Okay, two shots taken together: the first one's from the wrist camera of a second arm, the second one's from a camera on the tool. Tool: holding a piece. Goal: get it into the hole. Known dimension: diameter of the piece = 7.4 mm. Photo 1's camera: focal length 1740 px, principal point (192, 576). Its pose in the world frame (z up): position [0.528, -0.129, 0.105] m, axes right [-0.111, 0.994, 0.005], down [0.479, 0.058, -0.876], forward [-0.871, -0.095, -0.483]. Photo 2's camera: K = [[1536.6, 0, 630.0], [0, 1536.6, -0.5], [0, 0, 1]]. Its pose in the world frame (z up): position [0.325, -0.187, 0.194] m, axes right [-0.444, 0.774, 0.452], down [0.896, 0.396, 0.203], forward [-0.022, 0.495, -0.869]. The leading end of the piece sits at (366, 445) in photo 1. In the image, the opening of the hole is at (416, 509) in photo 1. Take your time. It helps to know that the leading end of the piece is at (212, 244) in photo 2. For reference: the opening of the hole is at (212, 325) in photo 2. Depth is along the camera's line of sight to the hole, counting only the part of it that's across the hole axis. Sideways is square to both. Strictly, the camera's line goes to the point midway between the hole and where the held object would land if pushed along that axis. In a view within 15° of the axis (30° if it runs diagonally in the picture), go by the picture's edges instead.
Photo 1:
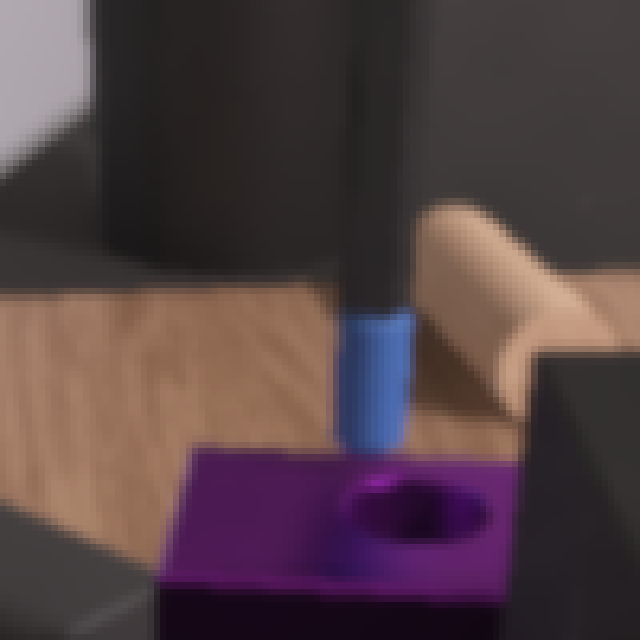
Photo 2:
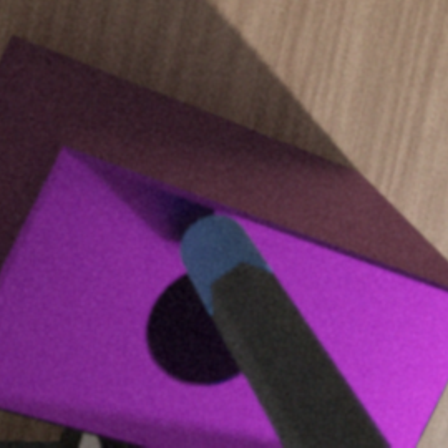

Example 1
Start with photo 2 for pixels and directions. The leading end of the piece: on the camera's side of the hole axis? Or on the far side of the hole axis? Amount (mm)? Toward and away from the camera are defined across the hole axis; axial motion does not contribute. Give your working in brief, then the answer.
Photo 2: leading end at (212, 244), hole at (212, 325)
Photo 1: leading end at (366, 445), hole at (416, 509)
Let g be the gap along the axis, d the offset away from photo 2's camera, and s the offset to the right in photo 2
s ≈ 4.4 mm
In photo 2 it looks -7.7 mm out along the axis: 0.44 g + 0.9 d - 0.02 s = -7.7
In photo 1 it looks 6.2 mm out along the axis: 0.9 g - 0.25 d + 0.37 s = 6.2
Solving: g = 2.4 mm, d = -9.6 mm
=> 9.6 mm to the camera's side

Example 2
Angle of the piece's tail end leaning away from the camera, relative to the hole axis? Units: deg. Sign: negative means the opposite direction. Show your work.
If it were straight, the piece would be seen about 24° from end-on
It's seen about 24° from end-on
Its tail end leans 24 - 24 = 0°
=> 0
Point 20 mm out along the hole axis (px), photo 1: (430, 315)
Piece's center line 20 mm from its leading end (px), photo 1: (377, 256)
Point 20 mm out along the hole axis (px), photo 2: (254, 401)
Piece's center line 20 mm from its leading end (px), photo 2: (255, 314)
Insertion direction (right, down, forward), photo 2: [-0.45, -0.20, 0.87]
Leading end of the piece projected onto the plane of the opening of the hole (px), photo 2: (208, 237)
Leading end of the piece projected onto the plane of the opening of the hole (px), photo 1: (365, 466)

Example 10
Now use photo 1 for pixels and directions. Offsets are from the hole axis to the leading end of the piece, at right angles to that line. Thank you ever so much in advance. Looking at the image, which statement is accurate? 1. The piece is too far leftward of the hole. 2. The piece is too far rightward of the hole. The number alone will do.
1

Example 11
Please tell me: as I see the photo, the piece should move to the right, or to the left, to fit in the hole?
To the right
